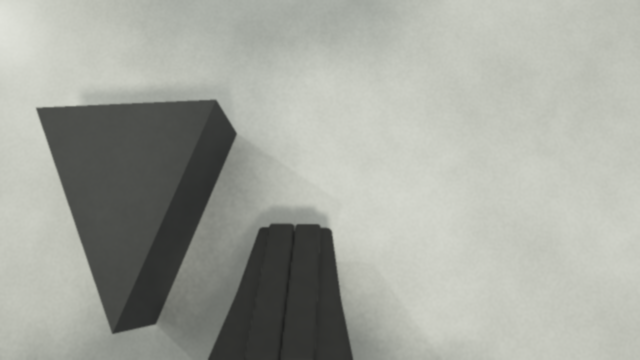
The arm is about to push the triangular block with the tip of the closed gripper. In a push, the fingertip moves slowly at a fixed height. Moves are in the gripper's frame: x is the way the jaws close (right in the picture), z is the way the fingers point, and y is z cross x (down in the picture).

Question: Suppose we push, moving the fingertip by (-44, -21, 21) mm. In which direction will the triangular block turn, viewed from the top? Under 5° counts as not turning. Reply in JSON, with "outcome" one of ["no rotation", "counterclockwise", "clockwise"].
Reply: {"outcome": "counterclockwise"}
